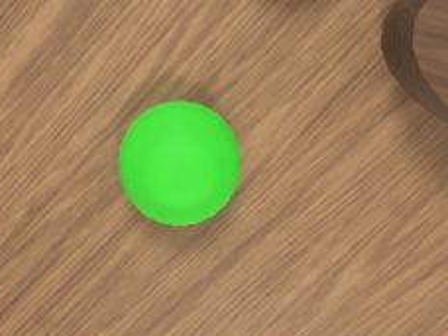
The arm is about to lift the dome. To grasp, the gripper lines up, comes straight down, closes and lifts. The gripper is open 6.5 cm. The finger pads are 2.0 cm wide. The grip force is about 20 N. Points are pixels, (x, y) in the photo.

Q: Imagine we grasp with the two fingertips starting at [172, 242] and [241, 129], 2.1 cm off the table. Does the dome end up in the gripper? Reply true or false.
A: false
